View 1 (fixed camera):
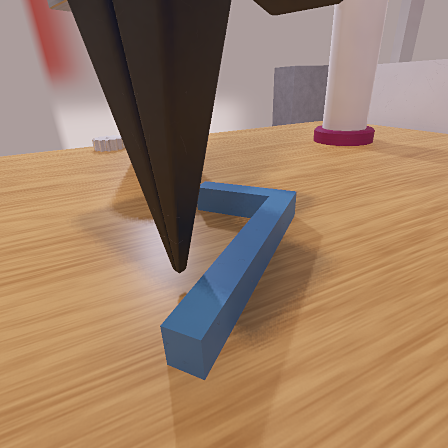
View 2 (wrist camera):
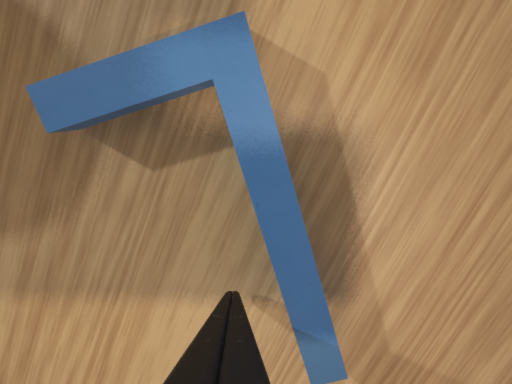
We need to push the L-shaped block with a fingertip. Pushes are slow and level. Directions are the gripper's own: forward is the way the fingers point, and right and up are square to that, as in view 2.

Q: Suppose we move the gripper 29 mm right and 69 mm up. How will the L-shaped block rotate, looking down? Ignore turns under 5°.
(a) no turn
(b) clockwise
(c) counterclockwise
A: c
